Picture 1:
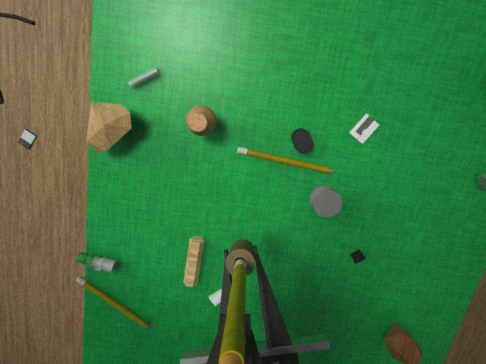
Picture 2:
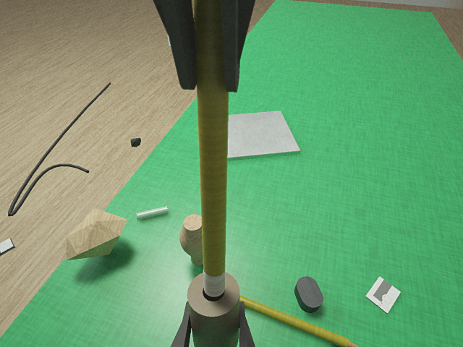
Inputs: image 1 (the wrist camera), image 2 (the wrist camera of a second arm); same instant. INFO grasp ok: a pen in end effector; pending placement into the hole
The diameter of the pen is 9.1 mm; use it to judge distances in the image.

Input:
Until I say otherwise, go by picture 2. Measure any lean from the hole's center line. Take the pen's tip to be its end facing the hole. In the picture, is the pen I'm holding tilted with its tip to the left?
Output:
Yes
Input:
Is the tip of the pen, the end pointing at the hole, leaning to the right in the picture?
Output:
No
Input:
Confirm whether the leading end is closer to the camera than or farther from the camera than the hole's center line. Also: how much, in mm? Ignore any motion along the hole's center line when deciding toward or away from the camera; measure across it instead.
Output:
Closer, 0.4 mm
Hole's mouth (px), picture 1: (240, 263)
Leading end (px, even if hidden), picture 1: (240, 264)
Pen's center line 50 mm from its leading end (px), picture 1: (238, 287)
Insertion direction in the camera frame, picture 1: [0.04, -0.01, 1.00]
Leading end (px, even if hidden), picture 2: (214, 289)
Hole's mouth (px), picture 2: (213, 291)
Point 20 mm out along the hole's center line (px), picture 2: (211, 260)
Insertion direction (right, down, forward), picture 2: [0.00, 0.86, 0.51]
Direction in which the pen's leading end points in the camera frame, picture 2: [-0.03, 0.86, 0.50]
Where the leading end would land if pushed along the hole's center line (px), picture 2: (214, 292)
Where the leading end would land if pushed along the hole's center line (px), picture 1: (240, 263)
